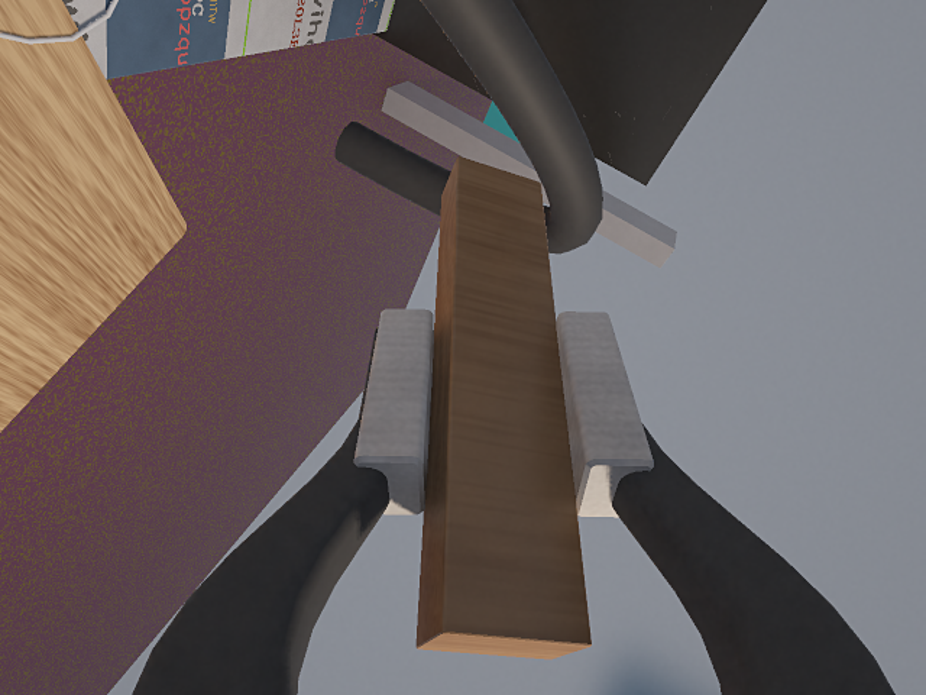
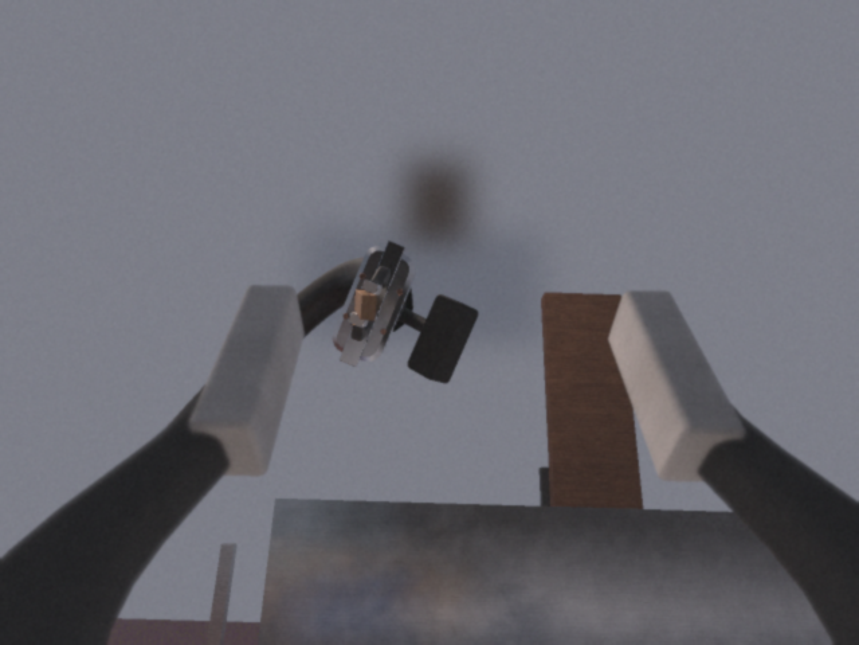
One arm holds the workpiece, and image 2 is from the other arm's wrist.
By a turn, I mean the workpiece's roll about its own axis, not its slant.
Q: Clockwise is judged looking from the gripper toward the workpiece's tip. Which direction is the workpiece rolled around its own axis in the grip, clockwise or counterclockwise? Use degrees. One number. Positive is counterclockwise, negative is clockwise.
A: -19
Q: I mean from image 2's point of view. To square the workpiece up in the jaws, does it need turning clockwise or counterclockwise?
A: Clockwise
